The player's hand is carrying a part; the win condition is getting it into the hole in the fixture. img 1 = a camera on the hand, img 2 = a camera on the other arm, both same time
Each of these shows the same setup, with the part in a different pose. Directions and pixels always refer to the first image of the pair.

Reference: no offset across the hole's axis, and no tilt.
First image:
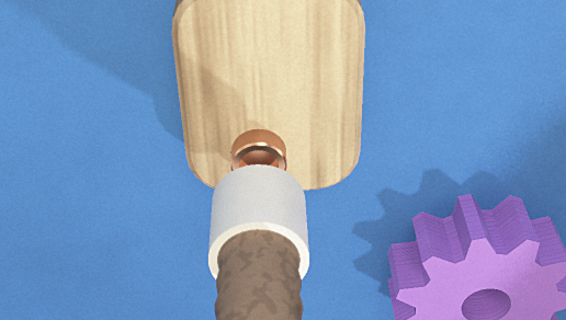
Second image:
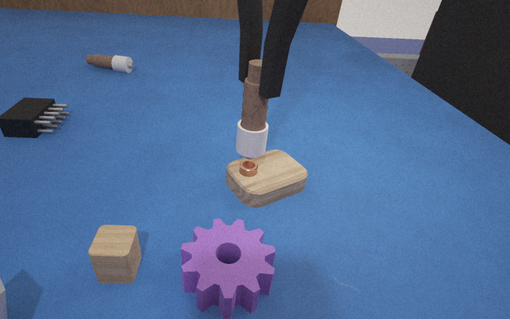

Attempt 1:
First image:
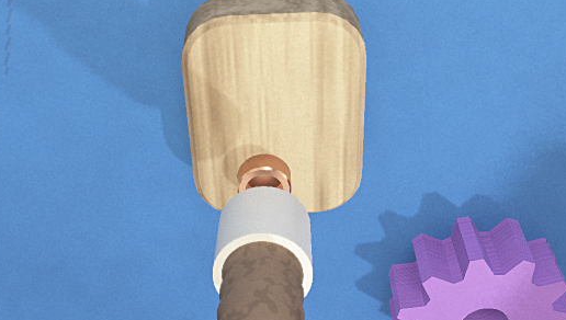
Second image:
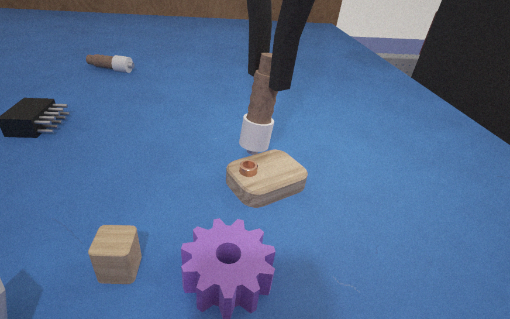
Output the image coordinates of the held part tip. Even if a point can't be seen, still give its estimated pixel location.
(265,212)
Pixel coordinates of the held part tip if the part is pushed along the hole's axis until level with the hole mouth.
(264,185)
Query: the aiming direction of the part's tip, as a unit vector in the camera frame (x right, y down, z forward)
[0.03, -0.49, 0.87]

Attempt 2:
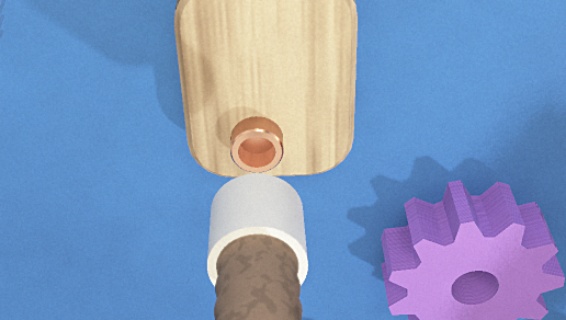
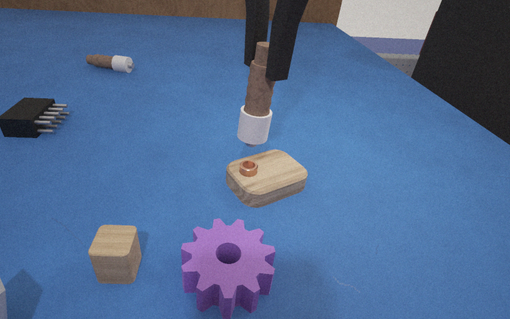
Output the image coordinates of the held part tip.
(256,196)
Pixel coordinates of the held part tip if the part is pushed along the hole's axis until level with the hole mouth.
(256,152)
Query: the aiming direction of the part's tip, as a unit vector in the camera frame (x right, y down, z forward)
[-0.01, -0.56, 0.83]

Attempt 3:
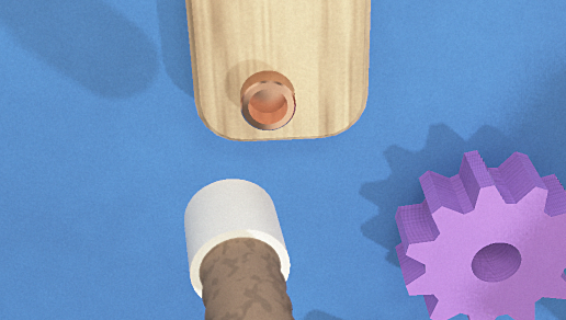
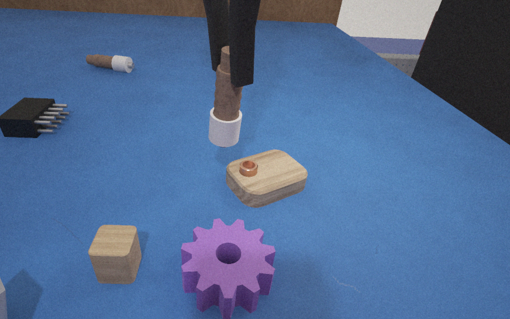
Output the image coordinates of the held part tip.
(227,203)
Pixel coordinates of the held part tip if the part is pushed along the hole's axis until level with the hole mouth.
(228,168)
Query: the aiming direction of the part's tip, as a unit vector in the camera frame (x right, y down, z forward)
[-0.14, -0.53, 0.84]

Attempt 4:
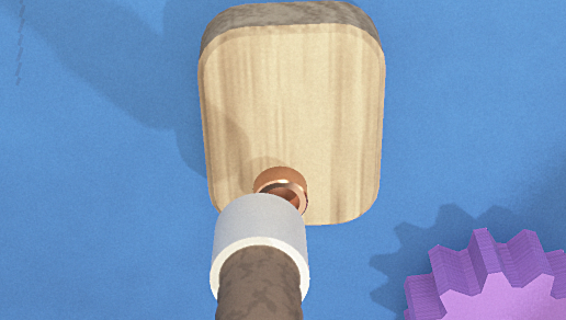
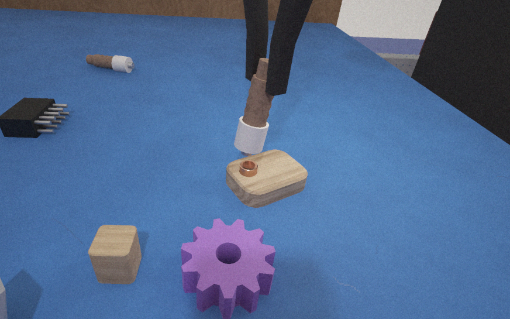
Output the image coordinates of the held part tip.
(260,220)
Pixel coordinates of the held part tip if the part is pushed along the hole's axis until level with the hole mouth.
(260,203)
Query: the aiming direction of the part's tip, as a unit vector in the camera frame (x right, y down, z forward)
[0.01, -0.45, 0.89]

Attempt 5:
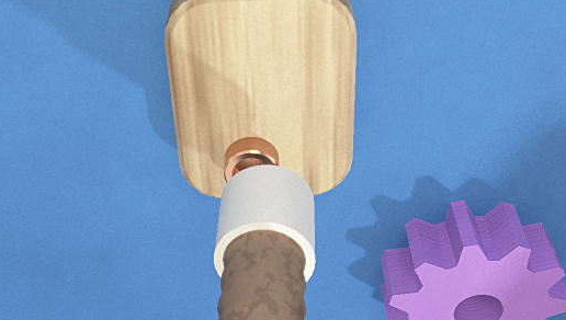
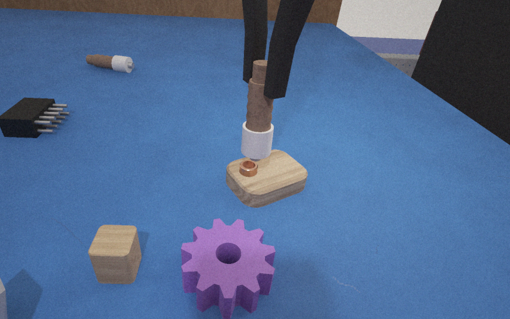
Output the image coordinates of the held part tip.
(268,186)
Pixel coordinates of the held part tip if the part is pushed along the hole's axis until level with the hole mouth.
(268,166)
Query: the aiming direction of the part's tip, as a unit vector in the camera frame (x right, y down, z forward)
[0.04, -0.61, 0.79]
